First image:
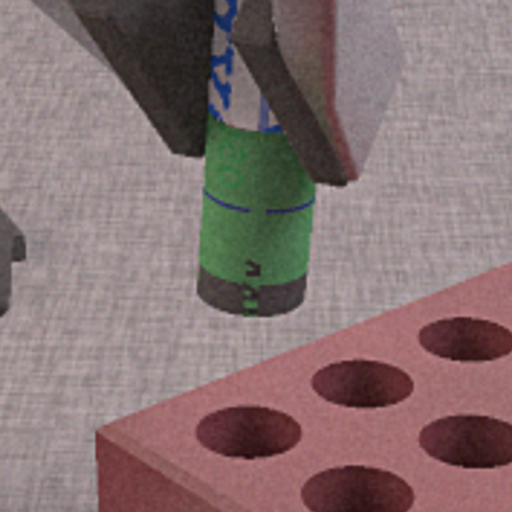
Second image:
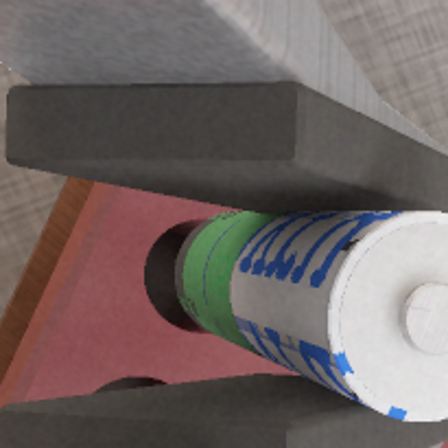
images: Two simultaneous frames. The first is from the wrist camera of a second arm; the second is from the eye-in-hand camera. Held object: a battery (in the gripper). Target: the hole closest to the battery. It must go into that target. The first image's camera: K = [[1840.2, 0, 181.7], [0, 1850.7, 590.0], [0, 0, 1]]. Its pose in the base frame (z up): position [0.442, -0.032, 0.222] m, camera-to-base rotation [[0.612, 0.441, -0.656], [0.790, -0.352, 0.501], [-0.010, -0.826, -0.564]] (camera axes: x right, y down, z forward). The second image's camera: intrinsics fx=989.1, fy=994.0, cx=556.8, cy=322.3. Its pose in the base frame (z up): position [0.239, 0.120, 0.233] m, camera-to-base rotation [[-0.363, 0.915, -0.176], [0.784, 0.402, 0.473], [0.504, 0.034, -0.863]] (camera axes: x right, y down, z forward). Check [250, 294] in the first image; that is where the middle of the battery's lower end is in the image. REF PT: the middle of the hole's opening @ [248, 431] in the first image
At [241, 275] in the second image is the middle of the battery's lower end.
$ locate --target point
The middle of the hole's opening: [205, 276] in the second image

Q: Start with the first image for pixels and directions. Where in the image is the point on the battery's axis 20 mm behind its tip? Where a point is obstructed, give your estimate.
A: [260, 180]
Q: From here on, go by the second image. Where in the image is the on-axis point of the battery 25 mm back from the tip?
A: [294, 287]
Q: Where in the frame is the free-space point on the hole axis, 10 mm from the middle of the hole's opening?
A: [217, 275]
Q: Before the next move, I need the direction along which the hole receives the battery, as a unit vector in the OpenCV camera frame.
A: [-0.50, -0.03, 0.86]
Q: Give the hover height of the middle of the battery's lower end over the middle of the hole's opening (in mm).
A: 26.2
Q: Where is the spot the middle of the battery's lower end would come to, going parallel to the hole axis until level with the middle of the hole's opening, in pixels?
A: [205, 276]
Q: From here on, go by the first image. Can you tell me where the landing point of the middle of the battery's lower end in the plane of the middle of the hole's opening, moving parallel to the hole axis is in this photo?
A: [249, 431]
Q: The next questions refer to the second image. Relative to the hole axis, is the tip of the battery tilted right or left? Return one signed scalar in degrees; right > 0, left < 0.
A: -1.4
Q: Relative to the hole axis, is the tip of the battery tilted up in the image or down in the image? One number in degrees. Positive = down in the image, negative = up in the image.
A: -3.6
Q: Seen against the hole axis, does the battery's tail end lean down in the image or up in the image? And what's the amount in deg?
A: 3.6 degrees down
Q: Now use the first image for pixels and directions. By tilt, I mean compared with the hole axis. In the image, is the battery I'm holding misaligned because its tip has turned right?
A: No
